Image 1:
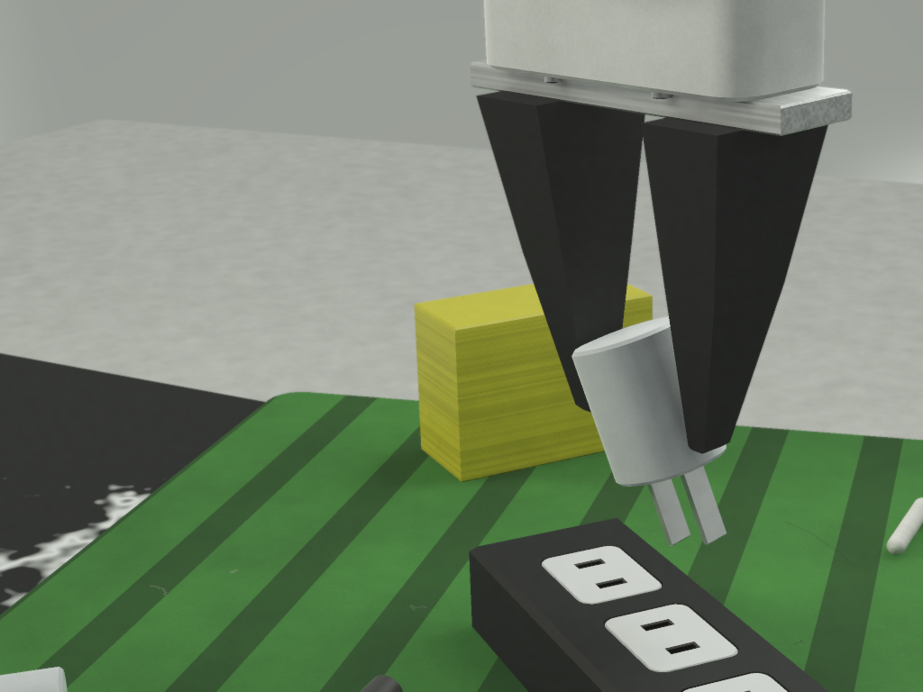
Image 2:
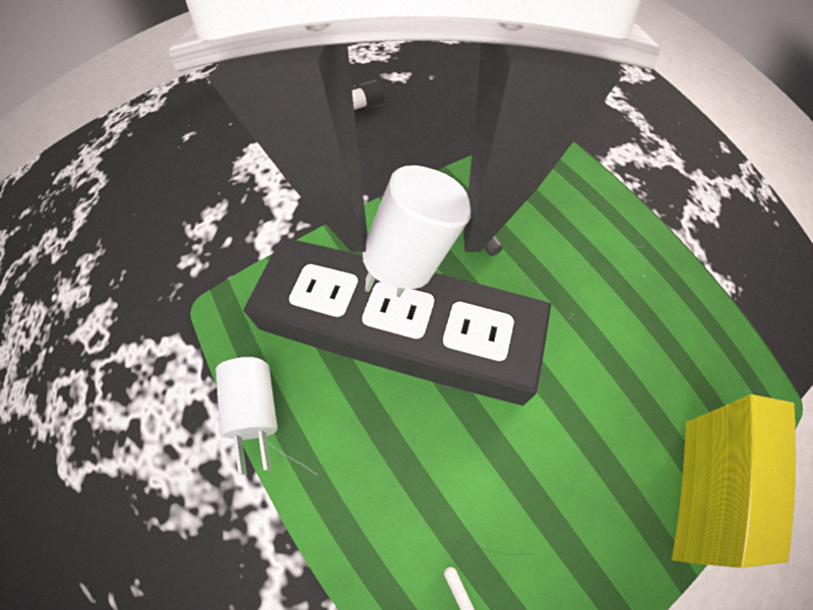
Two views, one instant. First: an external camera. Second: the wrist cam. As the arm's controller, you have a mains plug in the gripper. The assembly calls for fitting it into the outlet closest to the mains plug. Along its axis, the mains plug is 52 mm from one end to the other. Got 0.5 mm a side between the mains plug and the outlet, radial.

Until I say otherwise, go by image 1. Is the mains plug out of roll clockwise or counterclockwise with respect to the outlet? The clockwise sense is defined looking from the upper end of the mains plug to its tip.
Counterclockwise
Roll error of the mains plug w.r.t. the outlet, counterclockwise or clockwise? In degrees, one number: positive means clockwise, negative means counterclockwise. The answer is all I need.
-16
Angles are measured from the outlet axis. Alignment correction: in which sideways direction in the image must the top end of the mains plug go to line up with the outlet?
Right
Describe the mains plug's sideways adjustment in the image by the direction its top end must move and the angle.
Right, 19°
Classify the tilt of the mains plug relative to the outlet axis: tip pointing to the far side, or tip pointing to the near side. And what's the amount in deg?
Near side, 11°
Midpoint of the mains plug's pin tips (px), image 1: (697, 540)
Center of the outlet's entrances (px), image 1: (669, 636)
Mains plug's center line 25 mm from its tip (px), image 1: (663, 441)
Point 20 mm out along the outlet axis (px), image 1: (670, 561)
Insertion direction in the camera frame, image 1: [0.04, 0.95, 0.31]
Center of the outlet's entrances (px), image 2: (398, 308)
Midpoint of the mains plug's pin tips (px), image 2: (382, 288)
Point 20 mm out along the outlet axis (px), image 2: (396, 286)
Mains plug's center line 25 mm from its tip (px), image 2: (403, 248)
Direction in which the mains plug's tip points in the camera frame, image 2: [-0.33, 0.51, 0.80]
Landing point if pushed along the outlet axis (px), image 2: (387, 316)
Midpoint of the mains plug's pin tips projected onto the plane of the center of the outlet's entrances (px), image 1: (696, 638)
